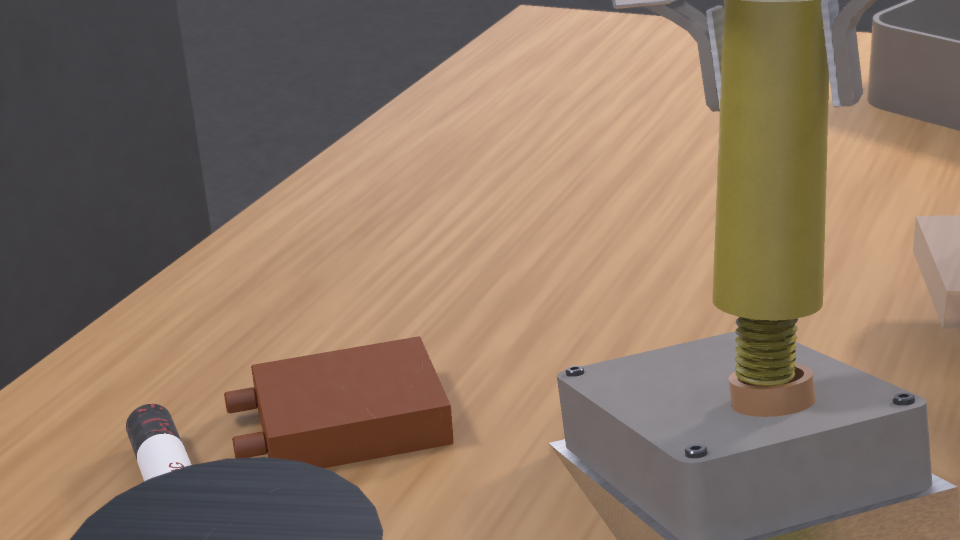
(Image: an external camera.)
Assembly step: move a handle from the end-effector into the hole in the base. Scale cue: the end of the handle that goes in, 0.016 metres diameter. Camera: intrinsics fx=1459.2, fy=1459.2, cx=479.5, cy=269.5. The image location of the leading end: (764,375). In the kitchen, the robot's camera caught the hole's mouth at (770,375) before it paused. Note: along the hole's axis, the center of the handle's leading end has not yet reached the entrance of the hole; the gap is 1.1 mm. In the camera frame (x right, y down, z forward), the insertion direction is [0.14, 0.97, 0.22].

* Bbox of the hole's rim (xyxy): [737, 365, 803, 386]
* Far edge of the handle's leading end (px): (764,364)
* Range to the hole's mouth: 39.3 cm
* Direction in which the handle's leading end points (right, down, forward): [0.03, 0.95, 0.31]
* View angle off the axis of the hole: 72 degrees
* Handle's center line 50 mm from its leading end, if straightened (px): (746,188)
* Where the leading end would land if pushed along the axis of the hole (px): (765,379)
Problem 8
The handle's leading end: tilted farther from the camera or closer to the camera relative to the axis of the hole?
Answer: Farther
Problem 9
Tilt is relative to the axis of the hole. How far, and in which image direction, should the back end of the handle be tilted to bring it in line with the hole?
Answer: 7° to the left
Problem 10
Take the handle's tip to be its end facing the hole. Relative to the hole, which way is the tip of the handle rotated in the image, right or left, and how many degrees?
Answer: Left, 7 degrees
